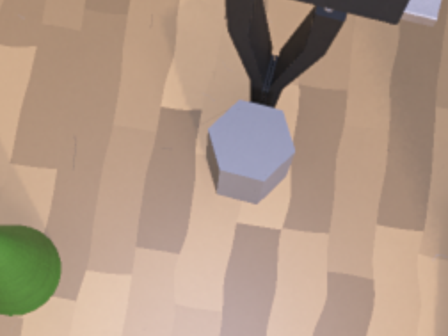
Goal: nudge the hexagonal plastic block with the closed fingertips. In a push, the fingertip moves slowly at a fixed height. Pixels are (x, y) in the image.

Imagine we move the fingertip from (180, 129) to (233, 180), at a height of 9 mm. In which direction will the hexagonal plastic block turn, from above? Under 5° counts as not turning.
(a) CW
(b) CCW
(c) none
b
